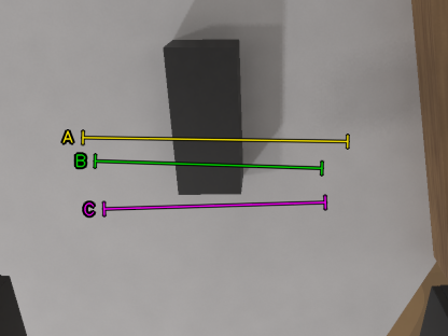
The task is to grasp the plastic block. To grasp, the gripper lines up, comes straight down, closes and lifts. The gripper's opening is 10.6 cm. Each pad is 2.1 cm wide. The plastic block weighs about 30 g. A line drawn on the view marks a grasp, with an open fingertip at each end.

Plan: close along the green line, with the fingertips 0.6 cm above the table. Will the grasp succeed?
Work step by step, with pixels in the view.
Open fingertips: (95, 161) and (321, 168)
Way in: clear.
The fingers overlap it by 1.2 cm from their tips.
Width at the pads: 2.8 cm
Once gripped, the pads press on it head-on.
Weight: about 30 g
Center of mass: (207, 119), 2.6 cm horizontally from the middle of where it's gripped
The pads can hold that.
Answer: Yes
